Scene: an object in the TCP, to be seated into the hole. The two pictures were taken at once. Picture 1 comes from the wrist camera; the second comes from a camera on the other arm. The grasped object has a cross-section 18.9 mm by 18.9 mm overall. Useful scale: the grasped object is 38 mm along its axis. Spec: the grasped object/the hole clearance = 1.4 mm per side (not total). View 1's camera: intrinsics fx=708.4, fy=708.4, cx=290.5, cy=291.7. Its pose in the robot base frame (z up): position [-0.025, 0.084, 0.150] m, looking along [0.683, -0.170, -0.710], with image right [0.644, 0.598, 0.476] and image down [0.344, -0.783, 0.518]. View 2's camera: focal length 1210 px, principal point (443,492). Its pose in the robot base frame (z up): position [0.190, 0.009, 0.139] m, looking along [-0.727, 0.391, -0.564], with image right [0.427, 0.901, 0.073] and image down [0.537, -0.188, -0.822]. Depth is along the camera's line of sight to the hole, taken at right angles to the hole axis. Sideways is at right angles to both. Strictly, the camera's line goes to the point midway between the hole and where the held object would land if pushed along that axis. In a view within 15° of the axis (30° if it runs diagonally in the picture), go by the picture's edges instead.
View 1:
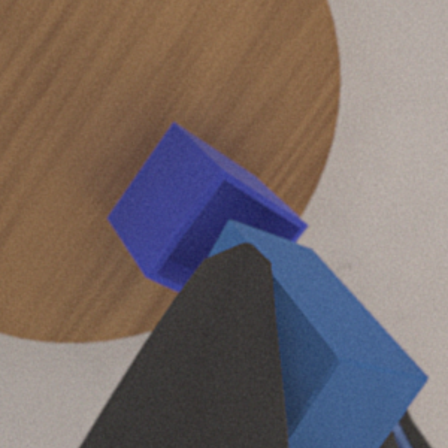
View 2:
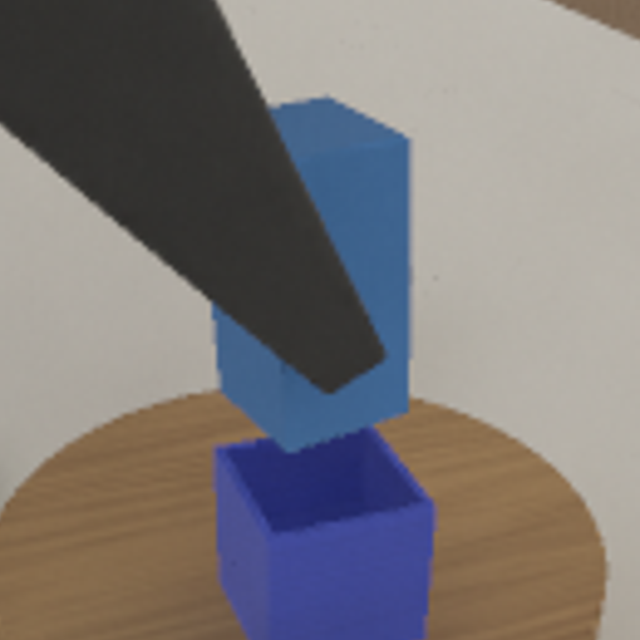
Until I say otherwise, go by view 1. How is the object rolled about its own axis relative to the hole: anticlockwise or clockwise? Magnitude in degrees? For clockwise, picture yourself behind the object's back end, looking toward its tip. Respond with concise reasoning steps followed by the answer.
Across its tip, its midline runs from (222,316) to (269,235)
Matched to the hole, that would run from (215,314) to (276,238)
So it's rolled about 10° anticlockwise
So: anticlockwise, 10 deg
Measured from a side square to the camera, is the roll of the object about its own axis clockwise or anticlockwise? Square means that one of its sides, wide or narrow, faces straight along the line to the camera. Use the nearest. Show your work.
Across its tip, its midline runs from (222,316) to (269,235)
Square to the camera, that would run from (205,306) to (285,247)
So it's rolled about 30° anticlockwise
So: anticlockwise
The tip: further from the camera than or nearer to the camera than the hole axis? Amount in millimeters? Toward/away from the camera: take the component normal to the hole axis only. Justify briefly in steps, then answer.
View 1: tip at (245,277), hole at (231,250)
View 2: tip at (313,404), hole at (322,475)
Let g be the gap along the axis, d the offset away from view 1's camera, and s the offset to the right in view 1
s ≈ -1.2 mm
In view 1 it looks 5.3 mm out along the axis: 0.63 g + 0.78 d + 0.01 s = 5.3
In view 2 it looks 9.8 mm out along the axis: 0.83 g - 0.56 d + 0.05 s = 9.8
Solving: g = 10.7 mm, d = -1.8 mm
So: nearer, 1.8 mm
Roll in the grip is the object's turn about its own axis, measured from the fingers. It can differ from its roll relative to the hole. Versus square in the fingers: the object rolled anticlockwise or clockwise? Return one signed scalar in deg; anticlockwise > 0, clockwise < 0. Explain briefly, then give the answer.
Across its tip, its midline runs from (222,316) to (269,235)
Square in the fingers, that would run from (209,310) to (281,243)
So it's rolled about 21° anticlockwise
So: 21
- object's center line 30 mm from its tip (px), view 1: (324,384)
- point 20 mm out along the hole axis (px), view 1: (279,305)
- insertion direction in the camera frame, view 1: [-0.48, -0.52, 0.71]
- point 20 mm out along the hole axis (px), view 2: (324,349)
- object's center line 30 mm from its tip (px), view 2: (304,193)
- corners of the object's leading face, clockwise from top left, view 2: (225,394), (335,361), (403,414), (288,453)
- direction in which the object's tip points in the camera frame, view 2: [-0.02, 0.82, 0.57]
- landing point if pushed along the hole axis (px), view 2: (312,468)
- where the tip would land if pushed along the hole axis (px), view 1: (221,248)
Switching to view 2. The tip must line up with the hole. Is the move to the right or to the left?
right
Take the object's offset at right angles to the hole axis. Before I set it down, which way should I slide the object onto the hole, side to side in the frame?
Right
